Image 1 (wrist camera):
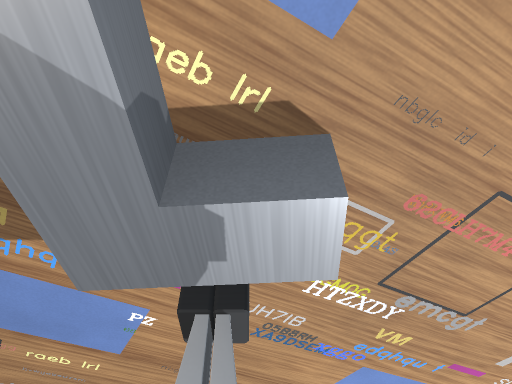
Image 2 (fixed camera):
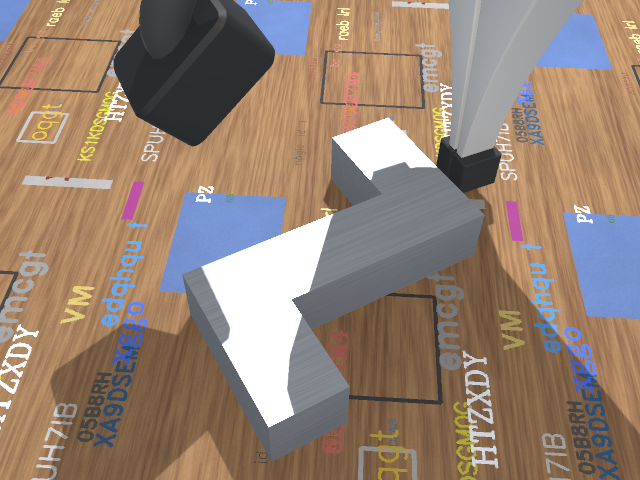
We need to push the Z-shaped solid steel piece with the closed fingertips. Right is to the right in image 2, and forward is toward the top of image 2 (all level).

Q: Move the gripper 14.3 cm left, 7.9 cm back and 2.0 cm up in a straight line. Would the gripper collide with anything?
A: Yes.
